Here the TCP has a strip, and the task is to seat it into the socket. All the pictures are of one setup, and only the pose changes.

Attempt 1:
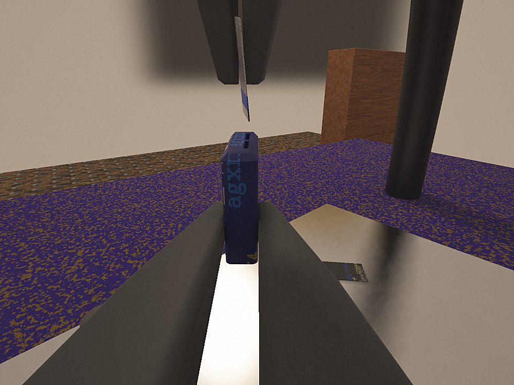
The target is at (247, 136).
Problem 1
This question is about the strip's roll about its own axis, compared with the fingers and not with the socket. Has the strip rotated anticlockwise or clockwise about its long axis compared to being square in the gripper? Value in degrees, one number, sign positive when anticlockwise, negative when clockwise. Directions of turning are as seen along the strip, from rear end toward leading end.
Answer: +25
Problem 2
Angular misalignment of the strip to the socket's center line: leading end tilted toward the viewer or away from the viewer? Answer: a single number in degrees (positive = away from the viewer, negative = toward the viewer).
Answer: +14
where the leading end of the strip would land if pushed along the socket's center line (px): (246, 137)
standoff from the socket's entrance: 8.8 mm

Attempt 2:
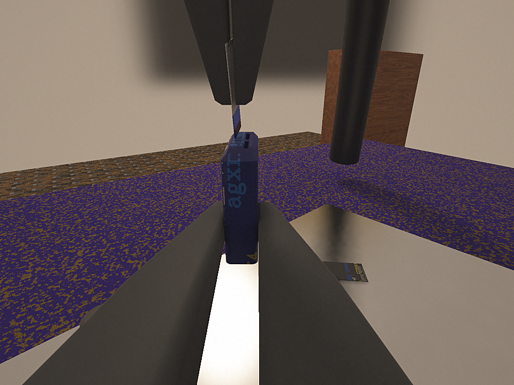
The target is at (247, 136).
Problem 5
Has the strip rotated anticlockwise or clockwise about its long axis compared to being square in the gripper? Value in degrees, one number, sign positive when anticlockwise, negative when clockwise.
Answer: -8
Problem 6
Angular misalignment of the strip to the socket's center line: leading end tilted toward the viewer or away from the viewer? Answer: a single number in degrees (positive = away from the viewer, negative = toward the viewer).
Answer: +15
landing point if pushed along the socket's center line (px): (238, 136)
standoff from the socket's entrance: 1.8 mm

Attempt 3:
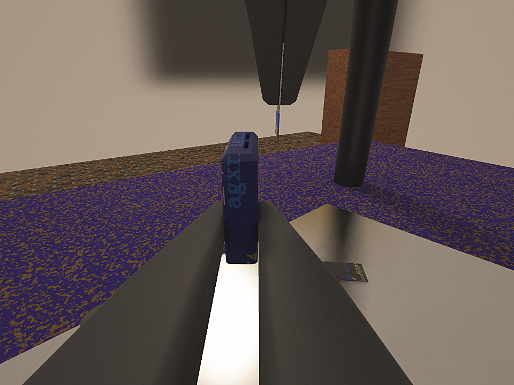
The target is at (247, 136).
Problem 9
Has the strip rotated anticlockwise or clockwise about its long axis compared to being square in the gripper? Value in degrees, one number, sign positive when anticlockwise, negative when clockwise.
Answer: 0
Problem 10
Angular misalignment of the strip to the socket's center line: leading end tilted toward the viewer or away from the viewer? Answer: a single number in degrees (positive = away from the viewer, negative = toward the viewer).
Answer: +1
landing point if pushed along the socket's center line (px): (276, 136)
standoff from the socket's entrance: 0.3 mm

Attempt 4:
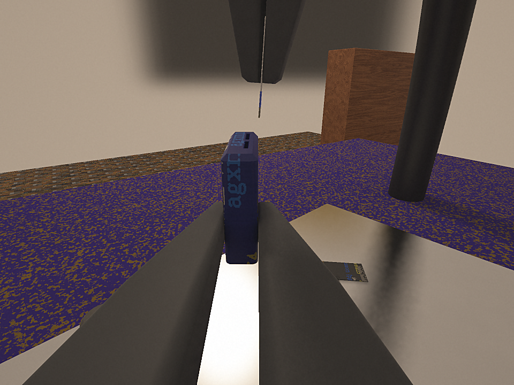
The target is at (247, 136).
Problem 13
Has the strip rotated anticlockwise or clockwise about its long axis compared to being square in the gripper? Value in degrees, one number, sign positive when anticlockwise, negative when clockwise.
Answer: +12
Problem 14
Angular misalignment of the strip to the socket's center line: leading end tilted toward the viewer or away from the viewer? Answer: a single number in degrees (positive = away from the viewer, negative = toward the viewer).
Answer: -2
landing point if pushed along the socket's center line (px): (259, 137)
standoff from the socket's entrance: 8.5 mm

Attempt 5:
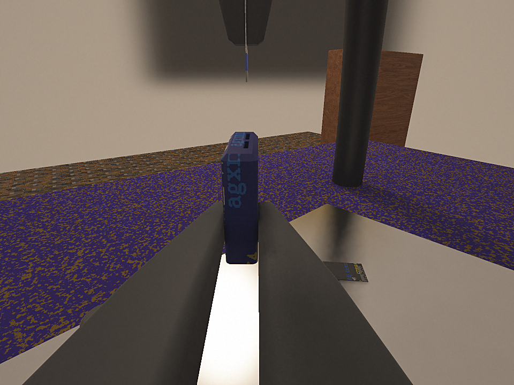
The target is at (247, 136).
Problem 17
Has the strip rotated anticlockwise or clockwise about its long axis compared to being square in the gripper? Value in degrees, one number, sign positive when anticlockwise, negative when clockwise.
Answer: 0
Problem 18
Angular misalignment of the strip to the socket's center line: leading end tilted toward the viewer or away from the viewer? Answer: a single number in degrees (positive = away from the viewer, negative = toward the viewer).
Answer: 0
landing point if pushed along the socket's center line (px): (247, 136)
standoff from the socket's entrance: 22.1 mm
